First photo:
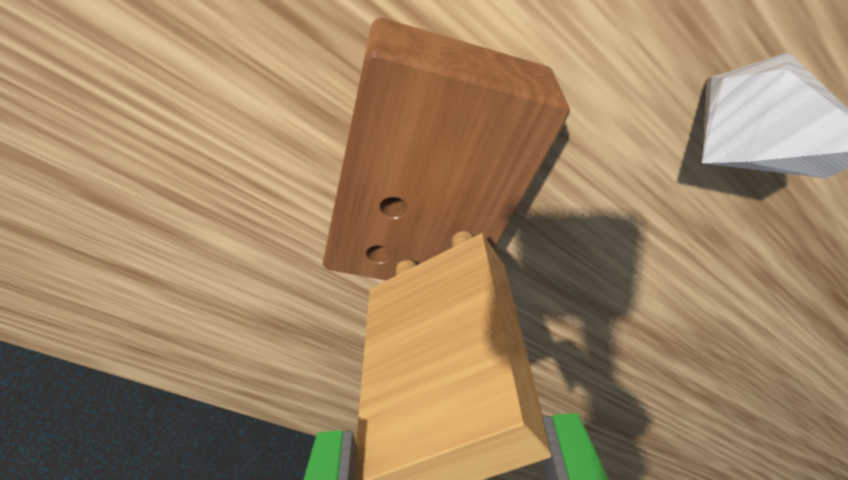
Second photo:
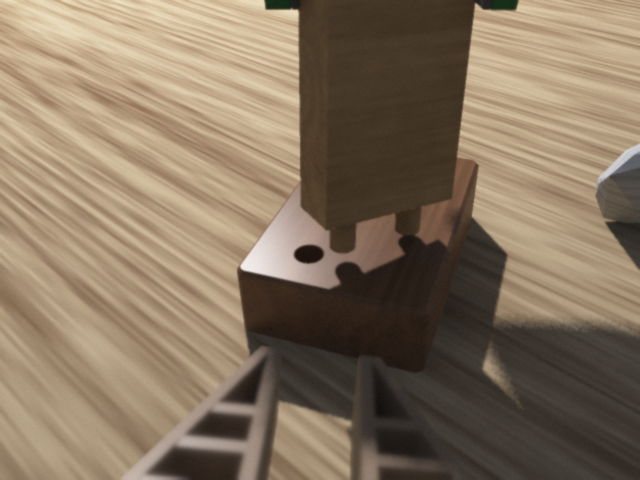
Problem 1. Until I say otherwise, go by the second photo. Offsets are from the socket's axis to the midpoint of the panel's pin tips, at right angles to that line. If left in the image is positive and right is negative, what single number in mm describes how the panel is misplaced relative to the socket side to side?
-17.2 mm
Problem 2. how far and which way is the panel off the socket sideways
17.2 mm right
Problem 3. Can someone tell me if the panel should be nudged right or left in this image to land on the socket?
It should be nudged left.
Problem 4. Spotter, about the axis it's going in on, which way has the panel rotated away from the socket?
Clockwise
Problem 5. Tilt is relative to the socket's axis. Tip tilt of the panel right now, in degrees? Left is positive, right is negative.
+2°
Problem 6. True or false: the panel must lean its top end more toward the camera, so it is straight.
True
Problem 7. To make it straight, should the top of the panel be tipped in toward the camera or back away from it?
It should be tipped 7 degrees in toward the camera.
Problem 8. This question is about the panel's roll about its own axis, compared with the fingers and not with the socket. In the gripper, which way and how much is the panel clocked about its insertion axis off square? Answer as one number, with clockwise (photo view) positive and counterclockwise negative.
-28°
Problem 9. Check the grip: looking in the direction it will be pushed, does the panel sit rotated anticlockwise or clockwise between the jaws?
It sits rotated anticlockwise between the jaws.
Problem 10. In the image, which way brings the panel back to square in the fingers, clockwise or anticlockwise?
clockwise
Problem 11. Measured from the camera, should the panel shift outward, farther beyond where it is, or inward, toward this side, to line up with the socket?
Outward
